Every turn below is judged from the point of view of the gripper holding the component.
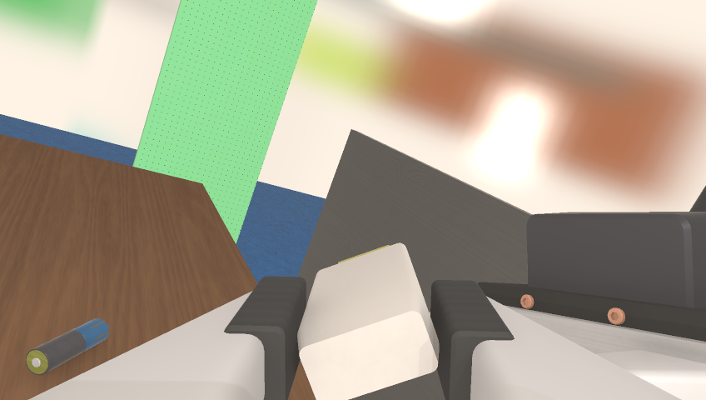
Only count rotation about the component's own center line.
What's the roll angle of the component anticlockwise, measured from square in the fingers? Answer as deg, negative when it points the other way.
21
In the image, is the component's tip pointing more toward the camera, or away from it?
Away
